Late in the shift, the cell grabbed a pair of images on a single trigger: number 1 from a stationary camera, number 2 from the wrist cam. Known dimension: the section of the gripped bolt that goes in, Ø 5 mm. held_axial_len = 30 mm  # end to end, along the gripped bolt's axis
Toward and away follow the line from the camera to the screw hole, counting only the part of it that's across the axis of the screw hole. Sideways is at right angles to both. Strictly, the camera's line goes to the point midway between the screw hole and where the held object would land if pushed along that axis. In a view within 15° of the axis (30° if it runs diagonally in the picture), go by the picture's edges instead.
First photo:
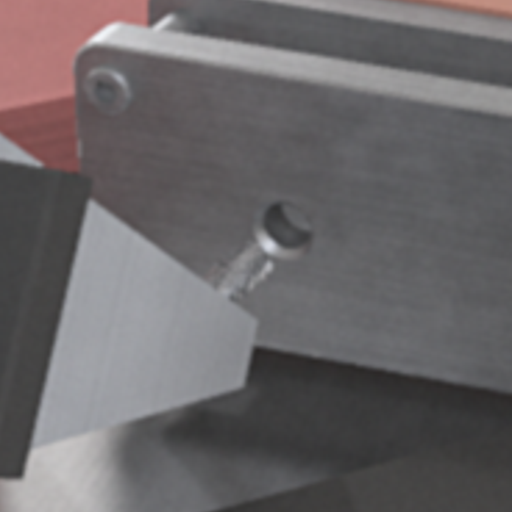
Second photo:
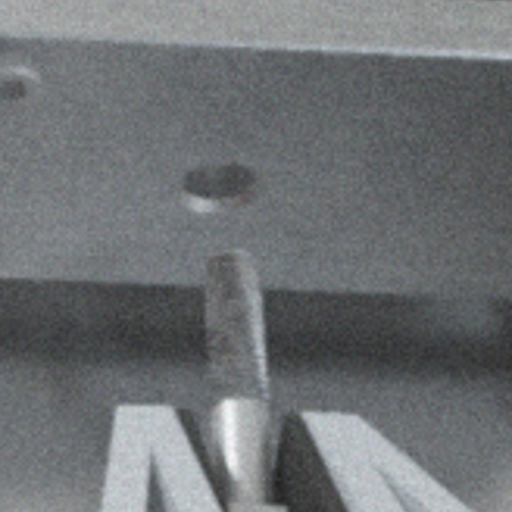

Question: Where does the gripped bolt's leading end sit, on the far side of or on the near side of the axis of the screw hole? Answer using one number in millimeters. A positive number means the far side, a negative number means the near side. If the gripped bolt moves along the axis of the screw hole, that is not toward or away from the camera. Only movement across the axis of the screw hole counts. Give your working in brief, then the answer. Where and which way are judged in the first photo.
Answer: The first photo: tip at [255, 260], screw hole at [283, 229]
The second photo: tip at [231, 263], screw hole at [217, 188]
Let g be the gap along the axis, d the offset away from the first photo's camera, and s the offset downward in the first photo
s ≈ 0.2 mm
In the first photo it looks 4.8 mm out along the axis: 0.62 g + 0.78 d = 4.8
In the second photo it looks 0.5 mm across the axis (right is positive): -0.83 d + 0.55 s = 0.5
Solving: g = 8.3 mm, d = -0.5 mm
Answer: -0.5
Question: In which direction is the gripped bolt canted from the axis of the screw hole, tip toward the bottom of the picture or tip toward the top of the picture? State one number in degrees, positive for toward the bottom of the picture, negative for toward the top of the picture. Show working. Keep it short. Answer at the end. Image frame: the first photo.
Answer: Tip at [255, 260]
10 mm back along its center line: [210, 295]
If it were straight, that would be at [215, 299]
The difference has a component of 5.5 px toward the top of the picture
At about 8.68 px/mm, that's 5.5 / 8.68 = 0.6 mm
Its back end leans asin(0.6 / 10) = 3° that way, so its tip points toward the bottom of the picture
Answer: 3
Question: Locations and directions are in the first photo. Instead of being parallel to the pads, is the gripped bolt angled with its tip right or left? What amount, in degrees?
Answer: Right, 3°
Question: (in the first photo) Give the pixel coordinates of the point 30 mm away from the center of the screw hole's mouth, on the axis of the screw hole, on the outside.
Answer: [162, 348]
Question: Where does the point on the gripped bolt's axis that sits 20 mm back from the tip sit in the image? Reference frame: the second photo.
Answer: [242, 457]
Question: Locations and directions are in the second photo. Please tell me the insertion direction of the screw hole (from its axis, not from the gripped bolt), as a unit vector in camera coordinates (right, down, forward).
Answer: [0.03, -0.86, 0.52]
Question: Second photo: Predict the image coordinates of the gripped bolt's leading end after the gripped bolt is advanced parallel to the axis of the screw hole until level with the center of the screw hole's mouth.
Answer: [223, 187]
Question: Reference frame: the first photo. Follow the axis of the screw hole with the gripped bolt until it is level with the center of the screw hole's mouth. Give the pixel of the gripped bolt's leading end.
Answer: [286, 229]
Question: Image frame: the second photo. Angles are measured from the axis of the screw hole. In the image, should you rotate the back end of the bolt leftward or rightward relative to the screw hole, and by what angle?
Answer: Rightward, 2°
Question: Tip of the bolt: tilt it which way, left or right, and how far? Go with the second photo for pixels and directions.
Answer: 2° to the left
